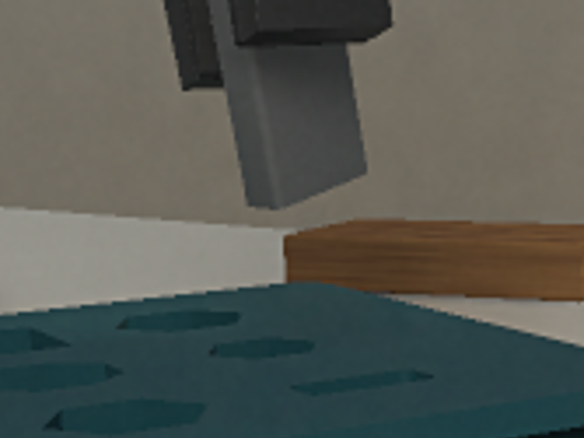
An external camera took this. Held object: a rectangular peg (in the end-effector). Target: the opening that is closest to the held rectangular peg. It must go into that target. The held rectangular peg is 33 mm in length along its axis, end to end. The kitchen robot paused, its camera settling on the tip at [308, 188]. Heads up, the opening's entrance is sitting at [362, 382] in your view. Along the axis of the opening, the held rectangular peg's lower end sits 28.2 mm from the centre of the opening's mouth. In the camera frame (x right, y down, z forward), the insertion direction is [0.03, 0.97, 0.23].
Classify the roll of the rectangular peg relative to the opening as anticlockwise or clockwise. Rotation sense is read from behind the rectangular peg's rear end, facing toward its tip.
anticlockwise

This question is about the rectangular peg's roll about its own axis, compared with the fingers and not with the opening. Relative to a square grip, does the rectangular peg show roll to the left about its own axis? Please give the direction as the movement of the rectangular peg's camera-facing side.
no

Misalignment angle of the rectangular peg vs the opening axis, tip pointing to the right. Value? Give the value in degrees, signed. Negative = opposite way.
+7

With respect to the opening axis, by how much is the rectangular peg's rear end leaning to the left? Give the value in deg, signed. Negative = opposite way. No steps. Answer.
+7

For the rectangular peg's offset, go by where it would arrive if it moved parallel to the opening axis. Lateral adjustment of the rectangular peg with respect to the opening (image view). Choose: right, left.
Right

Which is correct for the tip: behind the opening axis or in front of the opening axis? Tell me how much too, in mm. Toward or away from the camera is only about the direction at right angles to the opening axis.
Can't tell exactly from this view: somewhere between 3.0 mm in front and 8.0 mm behind. I'd look again from closer, or from another side.

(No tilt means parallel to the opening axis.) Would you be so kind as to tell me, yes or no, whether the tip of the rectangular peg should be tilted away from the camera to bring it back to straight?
No

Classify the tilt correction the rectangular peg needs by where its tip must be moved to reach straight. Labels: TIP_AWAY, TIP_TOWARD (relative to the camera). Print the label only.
TIP_TOWARD

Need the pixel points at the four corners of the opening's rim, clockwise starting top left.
[284, 386], [410, 368], [439, 377], [311, 396]

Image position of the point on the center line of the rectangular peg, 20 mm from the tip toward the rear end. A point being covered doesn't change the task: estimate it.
[284, 53]

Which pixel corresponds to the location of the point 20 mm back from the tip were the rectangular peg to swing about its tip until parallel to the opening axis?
[300, 49]

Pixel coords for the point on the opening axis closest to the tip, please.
[352, 190]
